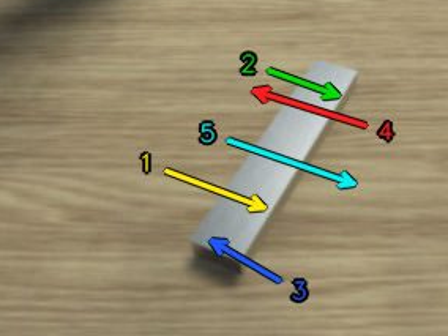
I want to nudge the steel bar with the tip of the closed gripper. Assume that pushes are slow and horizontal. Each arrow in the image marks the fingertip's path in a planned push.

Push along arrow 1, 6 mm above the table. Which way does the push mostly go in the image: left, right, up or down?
right

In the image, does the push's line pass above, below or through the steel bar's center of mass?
Below it

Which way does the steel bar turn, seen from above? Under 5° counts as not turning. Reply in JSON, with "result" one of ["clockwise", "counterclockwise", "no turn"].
{"result": "counterclockwise"}
